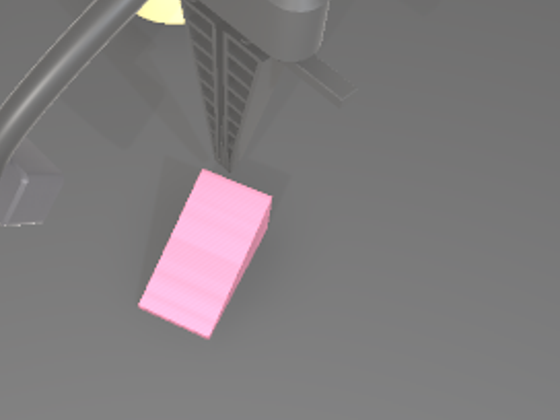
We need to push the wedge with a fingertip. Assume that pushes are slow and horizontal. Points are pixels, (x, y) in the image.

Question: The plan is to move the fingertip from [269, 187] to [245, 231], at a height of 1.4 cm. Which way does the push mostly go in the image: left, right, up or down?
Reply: down

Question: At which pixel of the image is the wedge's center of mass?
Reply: [213, 242]

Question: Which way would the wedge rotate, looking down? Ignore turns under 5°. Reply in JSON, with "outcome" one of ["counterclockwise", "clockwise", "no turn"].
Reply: {"outcome": "clockwise"}
